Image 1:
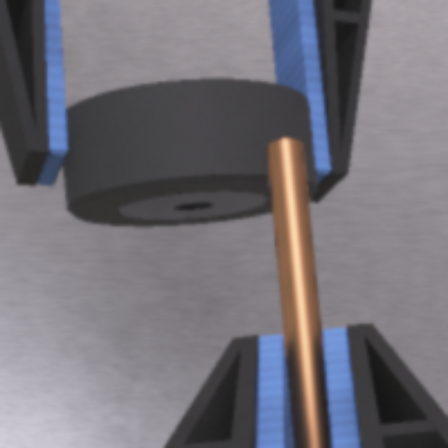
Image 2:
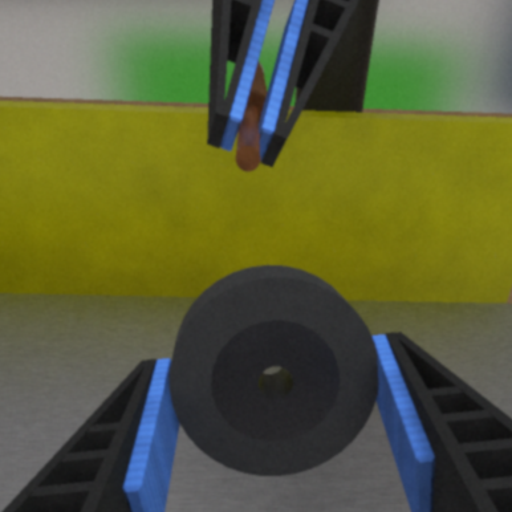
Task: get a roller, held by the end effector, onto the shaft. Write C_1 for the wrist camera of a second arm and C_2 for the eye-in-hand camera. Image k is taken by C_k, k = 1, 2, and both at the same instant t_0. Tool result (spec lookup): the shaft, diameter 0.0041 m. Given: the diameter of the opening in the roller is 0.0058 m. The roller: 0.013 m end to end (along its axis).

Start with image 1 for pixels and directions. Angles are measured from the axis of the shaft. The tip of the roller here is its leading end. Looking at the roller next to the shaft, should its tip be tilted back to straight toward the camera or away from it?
Its tip should be tilted back toward the camera.
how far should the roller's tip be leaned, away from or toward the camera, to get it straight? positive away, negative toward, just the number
-12°
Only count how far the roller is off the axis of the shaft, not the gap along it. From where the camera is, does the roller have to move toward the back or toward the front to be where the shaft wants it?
front
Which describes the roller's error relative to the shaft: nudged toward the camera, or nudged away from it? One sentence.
It's nudged away from the camera.
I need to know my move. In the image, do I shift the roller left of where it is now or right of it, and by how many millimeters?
Right of it, 11.8 mm
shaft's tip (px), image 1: (284, 147)
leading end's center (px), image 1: (193, 206)
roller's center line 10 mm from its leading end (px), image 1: (187, 134)
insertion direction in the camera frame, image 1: [0.09, 0.98, -0.18]
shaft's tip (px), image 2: (247, 158)
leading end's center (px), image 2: (269, 359)
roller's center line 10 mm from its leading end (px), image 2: (274, 377)
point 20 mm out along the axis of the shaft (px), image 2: (247, 190)
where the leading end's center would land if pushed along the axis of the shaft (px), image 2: (268, 342)
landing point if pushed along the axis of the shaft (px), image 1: (197, 252)
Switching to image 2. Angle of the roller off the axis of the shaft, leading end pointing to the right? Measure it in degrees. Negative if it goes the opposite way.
-4
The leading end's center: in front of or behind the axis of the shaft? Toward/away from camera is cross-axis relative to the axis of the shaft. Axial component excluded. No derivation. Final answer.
behind
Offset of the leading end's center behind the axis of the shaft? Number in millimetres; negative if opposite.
34.2
